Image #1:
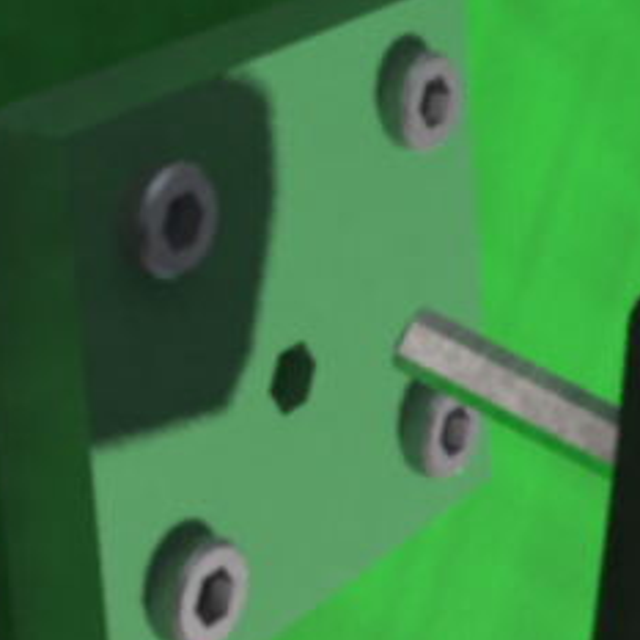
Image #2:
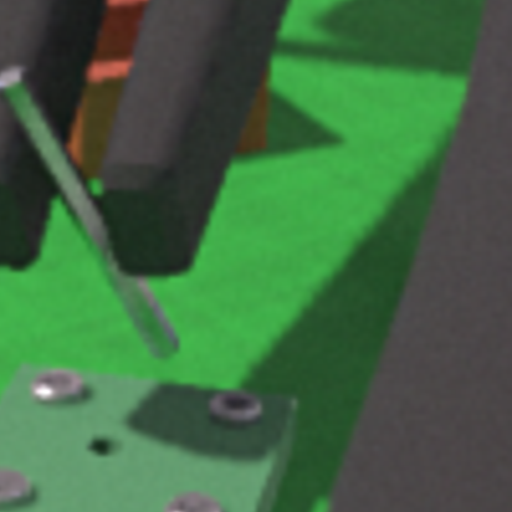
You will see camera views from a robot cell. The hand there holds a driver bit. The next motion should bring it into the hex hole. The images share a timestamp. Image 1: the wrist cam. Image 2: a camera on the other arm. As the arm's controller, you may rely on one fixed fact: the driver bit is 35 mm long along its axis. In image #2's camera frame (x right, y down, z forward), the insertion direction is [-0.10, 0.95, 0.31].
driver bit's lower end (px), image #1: (406, 335)
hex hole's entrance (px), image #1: (293, 378)
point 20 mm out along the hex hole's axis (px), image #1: (631, 448)
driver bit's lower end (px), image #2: (167, 350)
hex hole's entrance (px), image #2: (105, 446)
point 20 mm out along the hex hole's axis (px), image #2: (112, 268)
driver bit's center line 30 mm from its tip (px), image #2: (33, 121)
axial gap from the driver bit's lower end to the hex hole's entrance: 0.010 m
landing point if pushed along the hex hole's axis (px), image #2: (163, 436)
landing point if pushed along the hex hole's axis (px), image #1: (243, 303)
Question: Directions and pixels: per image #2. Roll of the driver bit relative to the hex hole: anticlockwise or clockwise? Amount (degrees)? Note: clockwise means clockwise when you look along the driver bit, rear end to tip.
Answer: 0 deg
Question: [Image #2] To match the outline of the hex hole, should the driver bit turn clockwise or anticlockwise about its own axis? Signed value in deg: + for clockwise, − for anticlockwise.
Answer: 0
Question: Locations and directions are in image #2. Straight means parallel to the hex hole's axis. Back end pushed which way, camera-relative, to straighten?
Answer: Away from the camera.
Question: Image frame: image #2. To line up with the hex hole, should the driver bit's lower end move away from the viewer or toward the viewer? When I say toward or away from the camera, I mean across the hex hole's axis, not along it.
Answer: toward
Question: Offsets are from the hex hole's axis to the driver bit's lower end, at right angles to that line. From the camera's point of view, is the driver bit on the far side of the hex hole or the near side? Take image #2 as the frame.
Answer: The far side
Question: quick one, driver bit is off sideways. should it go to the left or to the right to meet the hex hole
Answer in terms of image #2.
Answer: to the left
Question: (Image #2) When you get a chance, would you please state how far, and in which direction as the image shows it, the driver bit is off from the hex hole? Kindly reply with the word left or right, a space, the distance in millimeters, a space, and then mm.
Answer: right 6 mm
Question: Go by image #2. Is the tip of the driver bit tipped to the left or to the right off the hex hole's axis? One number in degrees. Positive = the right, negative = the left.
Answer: 27
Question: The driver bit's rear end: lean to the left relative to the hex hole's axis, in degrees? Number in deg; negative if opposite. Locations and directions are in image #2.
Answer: 27
